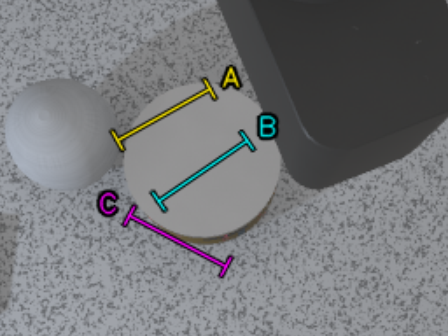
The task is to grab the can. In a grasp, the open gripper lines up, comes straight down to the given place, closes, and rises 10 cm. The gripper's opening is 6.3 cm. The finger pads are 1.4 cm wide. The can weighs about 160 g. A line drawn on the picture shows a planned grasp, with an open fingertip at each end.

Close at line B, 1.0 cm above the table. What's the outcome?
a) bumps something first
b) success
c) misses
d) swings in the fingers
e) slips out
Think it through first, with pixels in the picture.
Open fingertips: (158, 201) and (247, 140)
Way in: a finger hits the can at (149, 204).
Answer: a
